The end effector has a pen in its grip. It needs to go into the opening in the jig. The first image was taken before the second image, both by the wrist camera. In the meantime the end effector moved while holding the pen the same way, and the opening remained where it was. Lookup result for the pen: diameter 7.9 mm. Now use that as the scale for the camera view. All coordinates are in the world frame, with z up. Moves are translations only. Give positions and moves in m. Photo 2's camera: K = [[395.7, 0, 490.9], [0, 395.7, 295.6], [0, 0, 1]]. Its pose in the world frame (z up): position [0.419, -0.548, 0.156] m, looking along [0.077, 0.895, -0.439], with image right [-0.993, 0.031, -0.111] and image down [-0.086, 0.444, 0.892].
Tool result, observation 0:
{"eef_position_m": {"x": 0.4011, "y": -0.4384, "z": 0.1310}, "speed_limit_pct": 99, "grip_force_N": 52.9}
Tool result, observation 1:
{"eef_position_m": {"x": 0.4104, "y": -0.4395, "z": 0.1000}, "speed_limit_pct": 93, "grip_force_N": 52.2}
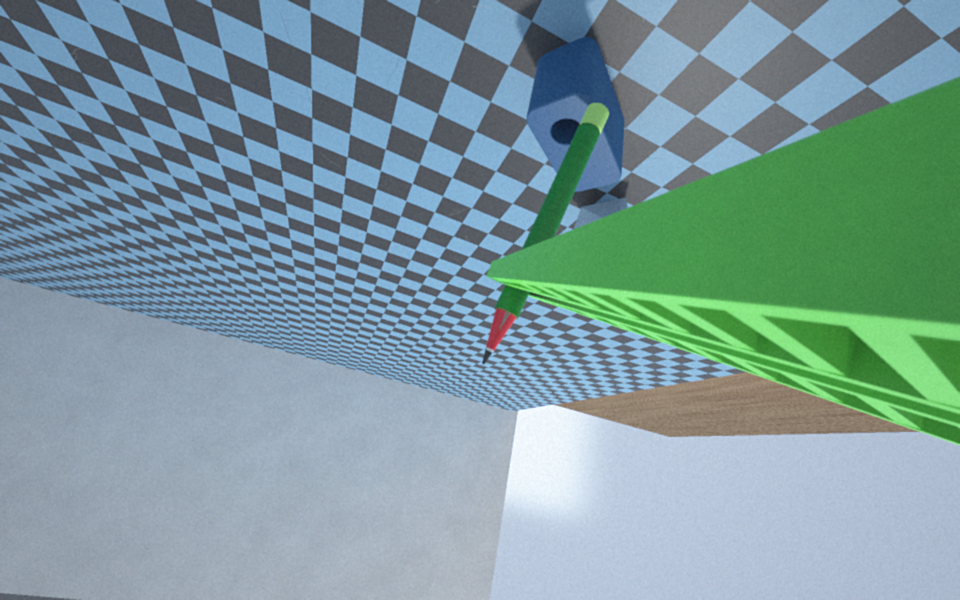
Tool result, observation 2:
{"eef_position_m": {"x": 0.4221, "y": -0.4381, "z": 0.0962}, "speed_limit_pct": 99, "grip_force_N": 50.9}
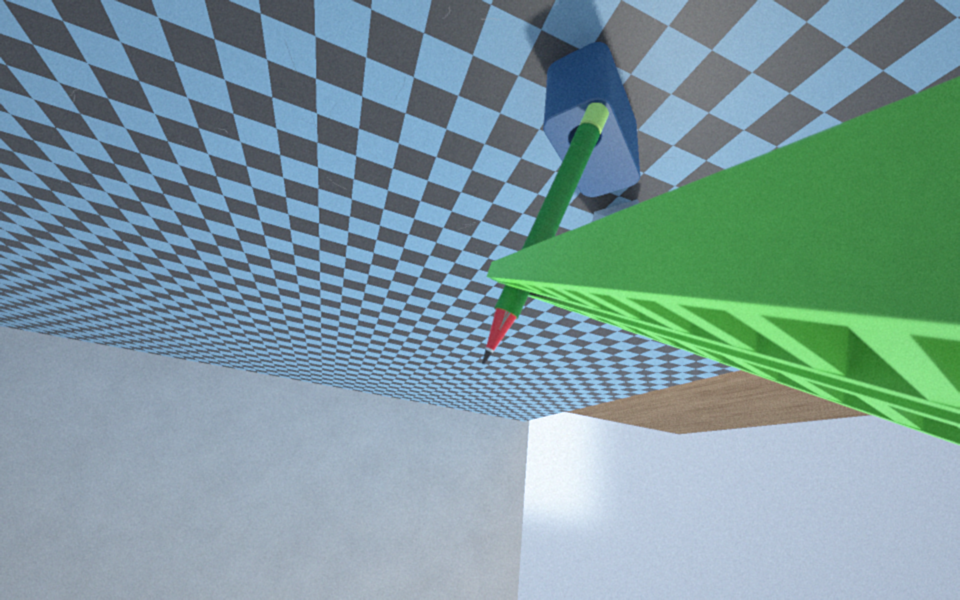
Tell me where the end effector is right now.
{"x": 0.4221, "y": -0.4381, "z": 0.0962}
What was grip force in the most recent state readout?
50.9 N
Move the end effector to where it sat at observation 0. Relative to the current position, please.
{"x": -0.0210, "y": -0.0003, "z": 0.0348}
